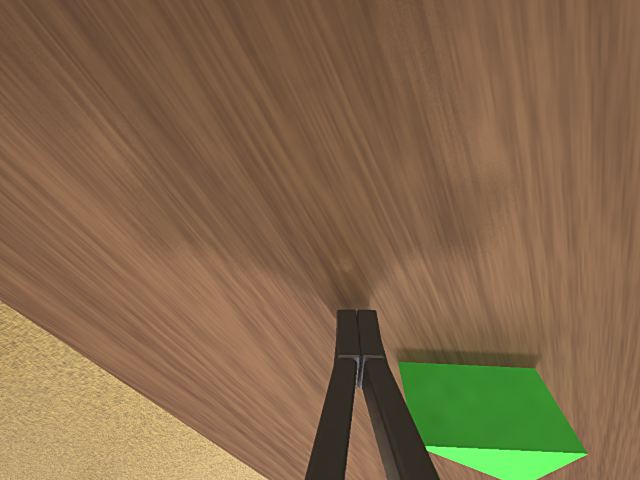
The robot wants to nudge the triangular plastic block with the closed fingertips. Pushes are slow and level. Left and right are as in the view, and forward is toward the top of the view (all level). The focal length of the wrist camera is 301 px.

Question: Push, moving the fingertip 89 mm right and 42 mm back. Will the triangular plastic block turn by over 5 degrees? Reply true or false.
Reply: true

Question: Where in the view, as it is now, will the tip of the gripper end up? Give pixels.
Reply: (553, 394)

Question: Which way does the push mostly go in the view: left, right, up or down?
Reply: right

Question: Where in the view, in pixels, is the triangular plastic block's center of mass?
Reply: (489, 417)

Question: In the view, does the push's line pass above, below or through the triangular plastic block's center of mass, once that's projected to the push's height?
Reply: Above it
